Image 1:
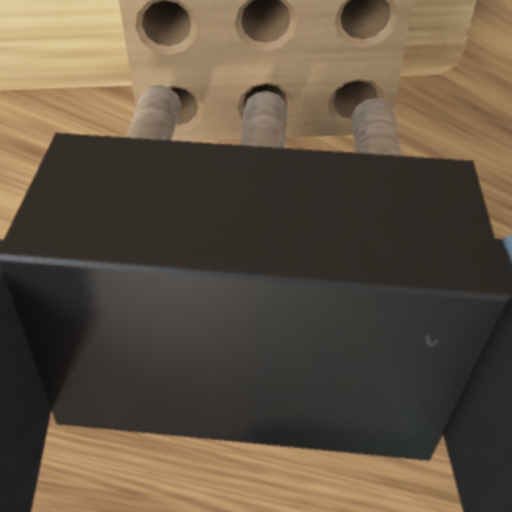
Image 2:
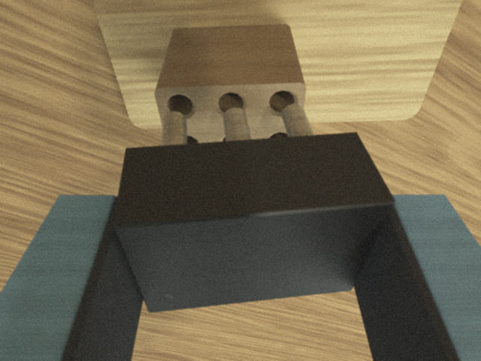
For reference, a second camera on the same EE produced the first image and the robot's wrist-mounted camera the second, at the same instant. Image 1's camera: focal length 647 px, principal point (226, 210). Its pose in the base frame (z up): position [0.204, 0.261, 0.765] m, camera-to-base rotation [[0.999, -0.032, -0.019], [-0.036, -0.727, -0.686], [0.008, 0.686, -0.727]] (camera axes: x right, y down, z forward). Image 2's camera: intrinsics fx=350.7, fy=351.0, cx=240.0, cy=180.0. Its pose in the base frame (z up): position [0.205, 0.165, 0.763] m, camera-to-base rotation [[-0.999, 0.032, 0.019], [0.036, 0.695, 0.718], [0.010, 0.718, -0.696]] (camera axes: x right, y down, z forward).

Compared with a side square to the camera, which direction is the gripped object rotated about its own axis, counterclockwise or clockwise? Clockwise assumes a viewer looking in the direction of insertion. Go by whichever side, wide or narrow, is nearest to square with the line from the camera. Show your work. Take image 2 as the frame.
Across its leading end, its midline runs from (170, 144) to (296, 136)
Square to the camera, that would run from (172, 151) to (297, 129)
So it's rolled about 7° clockwise
=> clockwise

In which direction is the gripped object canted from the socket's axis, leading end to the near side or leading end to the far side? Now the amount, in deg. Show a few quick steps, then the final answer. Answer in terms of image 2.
Leading end at (234, 140)
30 mm back along its center line: (255, 262)
If it were straight, that would be at (234, 264)
The difference has a component of 0.4 px to the near side
At about 3.4 px/mm, that's 0.4 / 3.4 = 0.1 mm
Its rear end leans asin(0.1 / 30) = 0° that way
=> 0°

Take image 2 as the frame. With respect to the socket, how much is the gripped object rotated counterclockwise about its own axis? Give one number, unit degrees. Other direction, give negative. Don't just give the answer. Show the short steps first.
Across its leading end, its midline runs from (170, 144) to (296, 136)
Matched to the socket, that would run from (170, 147) to (297, 134)
So it's rolled about 3° clockwise
=> -3

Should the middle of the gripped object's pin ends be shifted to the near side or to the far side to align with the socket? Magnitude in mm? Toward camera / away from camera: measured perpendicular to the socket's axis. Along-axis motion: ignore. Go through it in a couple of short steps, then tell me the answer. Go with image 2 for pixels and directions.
Image 2: leading end at (234, 140), socket at (232, 125)
Image 1: leading end at (263, 151), socket at (265, 66)
Let g be the gap along the axis, d the offset away from image 2's camera, and s the offset to the right in image 2
s ≈ 0.6 mm
In image 2 it looks 3.1 mm out along the axis: 0.6 g + 0.8 d = 3.1
In image 1 it looks 9.7 mm out along the axis: 0.51 g - 0.85 d - 0.13 s = 9.7
Solving: g = 11.4 mm, d = -4.7 mm
=> 4.7 mm to the far side

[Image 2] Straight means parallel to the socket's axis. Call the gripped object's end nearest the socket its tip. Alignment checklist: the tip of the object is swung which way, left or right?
left

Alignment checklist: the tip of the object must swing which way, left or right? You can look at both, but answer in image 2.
right

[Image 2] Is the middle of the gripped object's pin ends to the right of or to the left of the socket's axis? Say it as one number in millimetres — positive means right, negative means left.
0.6

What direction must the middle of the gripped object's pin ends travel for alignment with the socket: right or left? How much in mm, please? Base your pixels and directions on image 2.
0.6 mm left
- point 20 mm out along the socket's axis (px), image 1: (275, 167)
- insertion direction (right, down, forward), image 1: [-0.01, -0.69, 0.73]
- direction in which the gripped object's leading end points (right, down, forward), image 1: [0.10, -0.68, 0.72]
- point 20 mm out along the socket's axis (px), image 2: (231, 184)
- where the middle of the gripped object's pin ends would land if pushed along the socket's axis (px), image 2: (234, 110)
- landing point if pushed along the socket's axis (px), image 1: (259, 98)
